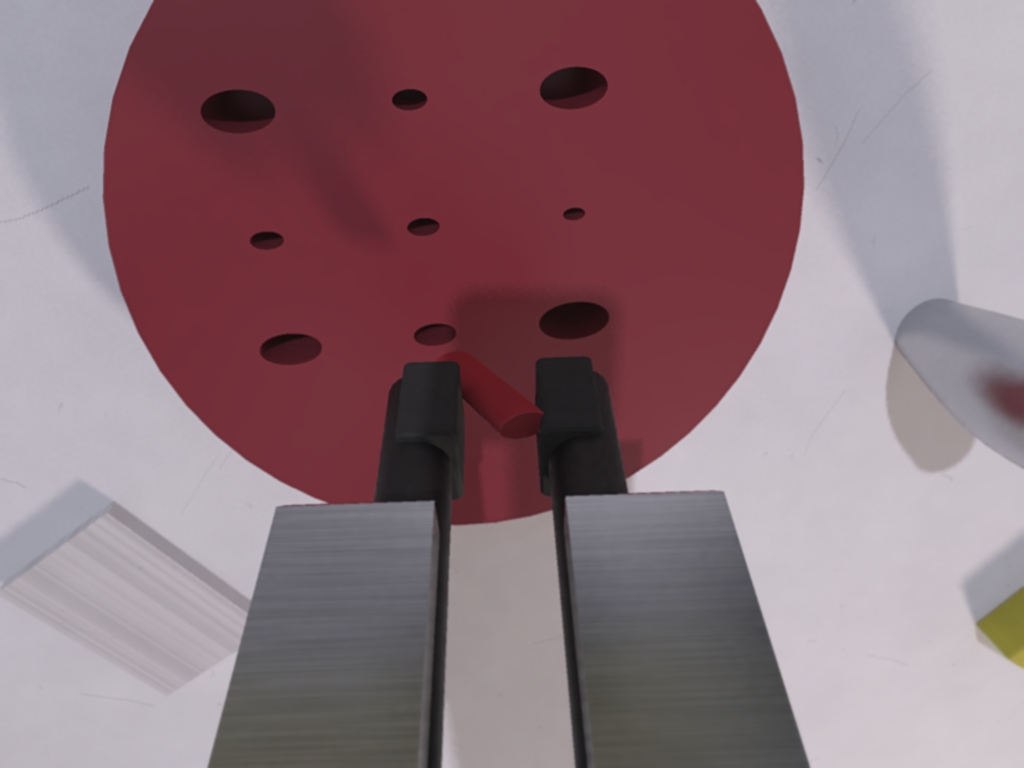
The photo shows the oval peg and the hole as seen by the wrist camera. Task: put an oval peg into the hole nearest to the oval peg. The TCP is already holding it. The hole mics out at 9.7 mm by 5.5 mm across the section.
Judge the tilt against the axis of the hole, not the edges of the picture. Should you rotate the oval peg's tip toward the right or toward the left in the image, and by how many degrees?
Toward the right, 16.6°
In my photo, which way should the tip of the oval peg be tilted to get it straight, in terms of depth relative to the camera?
Toward the camera
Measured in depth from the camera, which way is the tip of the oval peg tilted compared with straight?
Away from the camera
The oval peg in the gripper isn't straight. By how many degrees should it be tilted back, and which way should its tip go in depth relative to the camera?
7.2°, tip toward the camera
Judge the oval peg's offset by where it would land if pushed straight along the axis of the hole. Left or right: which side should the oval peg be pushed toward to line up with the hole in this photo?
left
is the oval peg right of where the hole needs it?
yes
